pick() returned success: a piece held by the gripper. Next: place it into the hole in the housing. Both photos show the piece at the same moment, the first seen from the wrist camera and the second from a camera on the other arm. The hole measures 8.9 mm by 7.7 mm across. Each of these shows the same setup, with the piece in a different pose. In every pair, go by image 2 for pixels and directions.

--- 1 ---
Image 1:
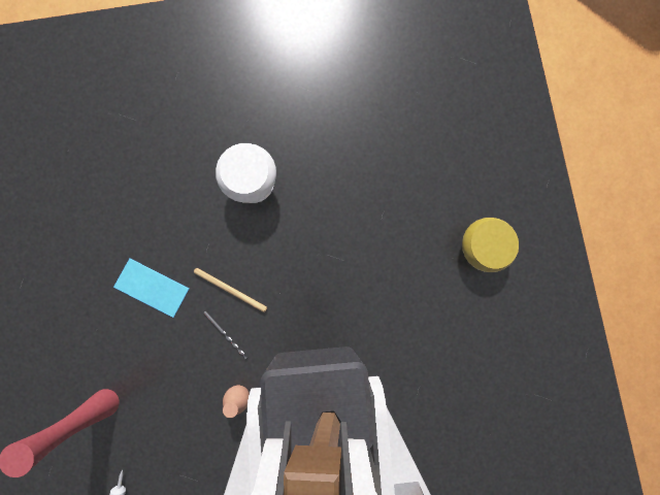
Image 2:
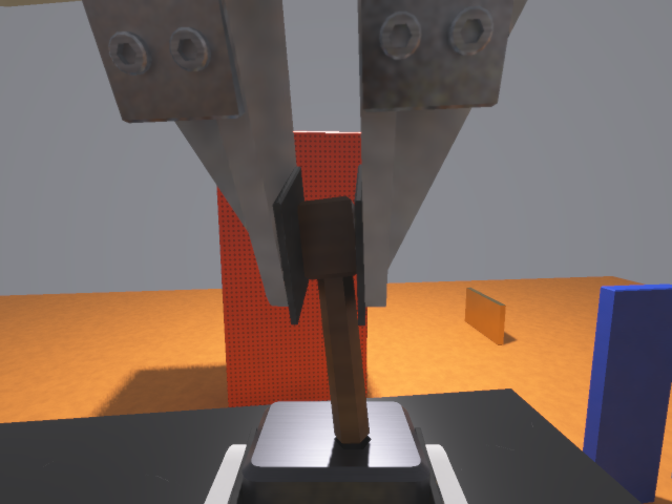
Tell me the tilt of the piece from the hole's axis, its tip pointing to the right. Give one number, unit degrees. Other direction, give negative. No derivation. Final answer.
+6
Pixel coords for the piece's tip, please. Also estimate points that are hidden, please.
x=352, y=436
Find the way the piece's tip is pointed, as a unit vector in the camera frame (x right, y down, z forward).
[0.11, 0.99, 0.03]
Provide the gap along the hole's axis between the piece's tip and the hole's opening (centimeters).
0.1

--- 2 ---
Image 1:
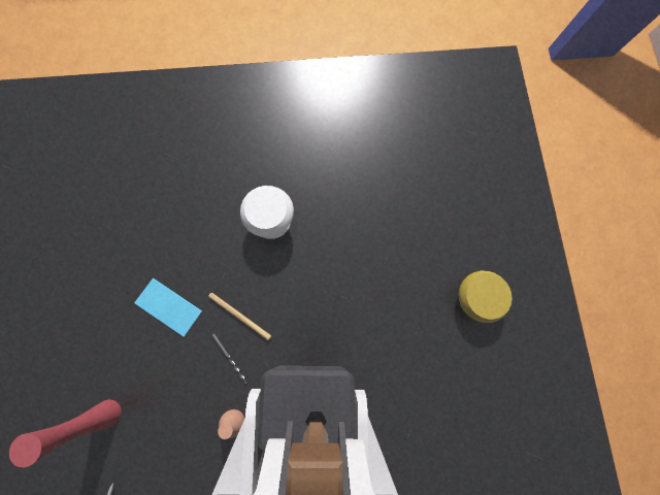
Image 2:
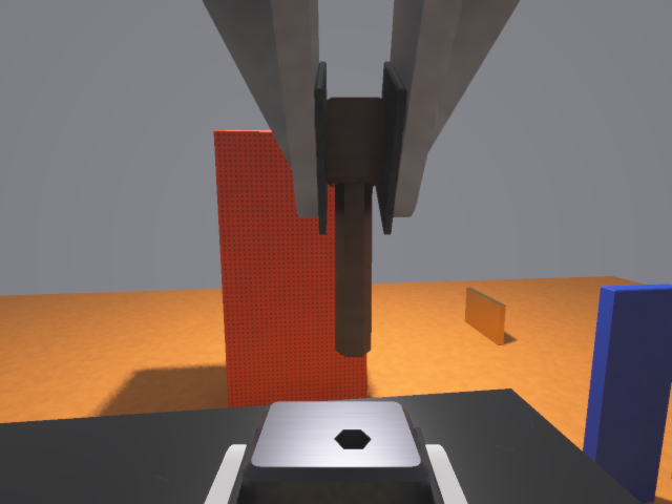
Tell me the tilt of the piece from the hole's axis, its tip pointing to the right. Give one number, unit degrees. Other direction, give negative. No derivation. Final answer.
0
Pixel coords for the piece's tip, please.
x=353, y=352
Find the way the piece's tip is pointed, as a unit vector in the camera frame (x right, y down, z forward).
[0.00, 1.00, 0.08]
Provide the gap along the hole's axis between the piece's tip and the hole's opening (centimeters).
2.1
